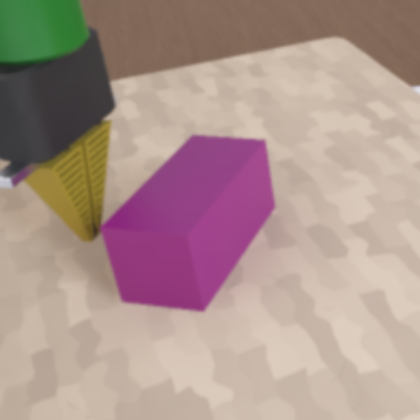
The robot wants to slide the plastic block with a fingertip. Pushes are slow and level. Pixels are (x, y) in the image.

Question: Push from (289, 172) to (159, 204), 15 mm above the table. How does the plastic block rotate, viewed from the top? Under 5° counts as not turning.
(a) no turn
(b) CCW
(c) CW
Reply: b
